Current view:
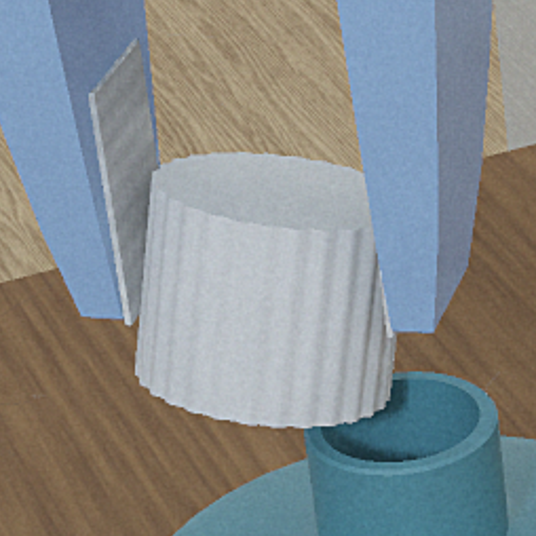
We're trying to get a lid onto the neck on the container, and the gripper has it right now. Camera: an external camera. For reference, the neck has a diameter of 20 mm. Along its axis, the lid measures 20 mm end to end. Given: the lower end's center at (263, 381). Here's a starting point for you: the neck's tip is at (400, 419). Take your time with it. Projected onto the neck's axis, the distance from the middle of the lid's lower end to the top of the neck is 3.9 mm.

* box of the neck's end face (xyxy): [307, 371, 492, 469]
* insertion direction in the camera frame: [0.06, 0.83, 0.56]
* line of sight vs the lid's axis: 70 degrees
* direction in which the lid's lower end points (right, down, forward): [-0.14, 0.92, 0.38]
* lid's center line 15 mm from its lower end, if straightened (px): (243, 253)
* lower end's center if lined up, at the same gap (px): (396, 387)
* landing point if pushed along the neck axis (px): (267, 413)
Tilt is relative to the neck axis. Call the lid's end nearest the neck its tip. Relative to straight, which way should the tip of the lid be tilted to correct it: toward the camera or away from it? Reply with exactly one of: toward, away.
away
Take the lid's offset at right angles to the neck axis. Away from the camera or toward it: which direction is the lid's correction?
Toward the camera.
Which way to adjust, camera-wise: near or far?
Near.
